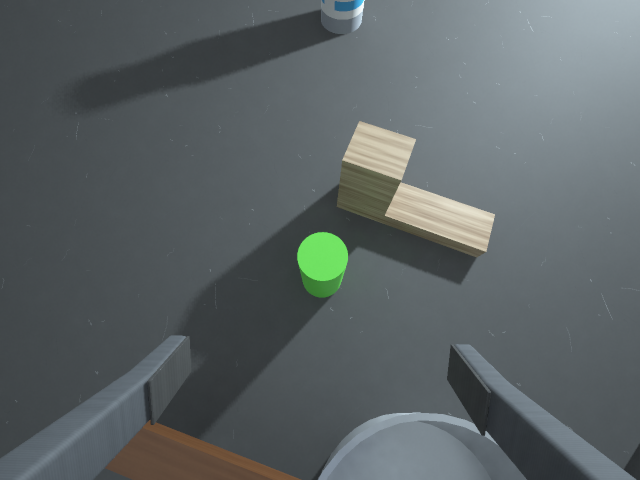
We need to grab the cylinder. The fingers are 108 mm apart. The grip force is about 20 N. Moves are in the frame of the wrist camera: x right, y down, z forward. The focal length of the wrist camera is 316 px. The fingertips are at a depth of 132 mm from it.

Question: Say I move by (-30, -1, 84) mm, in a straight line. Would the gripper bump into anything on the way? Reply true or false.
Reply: false

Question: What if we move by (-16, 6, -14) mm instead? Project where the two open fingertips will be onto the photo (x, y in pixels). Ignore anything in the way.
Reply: (133, 384) and (422, 393)

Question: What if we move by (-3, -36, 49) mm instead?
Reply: (220, 260) and (408, 266)

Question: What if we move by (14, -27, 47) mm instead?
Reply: (248, 276) and (438, 281)

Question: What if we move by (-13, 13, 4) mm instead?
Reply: (164, 381) and (414, 389)
